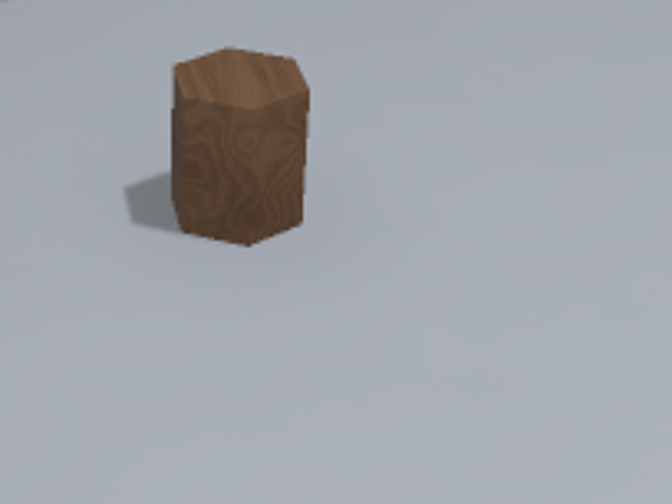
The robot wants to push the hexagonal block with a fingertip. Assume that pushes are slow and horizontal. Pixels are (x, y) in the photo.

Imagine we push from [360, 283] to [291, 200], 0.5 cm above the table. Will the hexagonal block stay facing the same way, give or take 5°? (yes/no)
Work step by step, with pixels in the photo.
In the photo, it goes mostly up.
The center of mass is at [237, 145]. Projected to the push's height, it's at [236, 195].
The push's line passes right of the center of mass.
Pushing up, right of the center of mass, turns it counterclockwise.
Answer: no
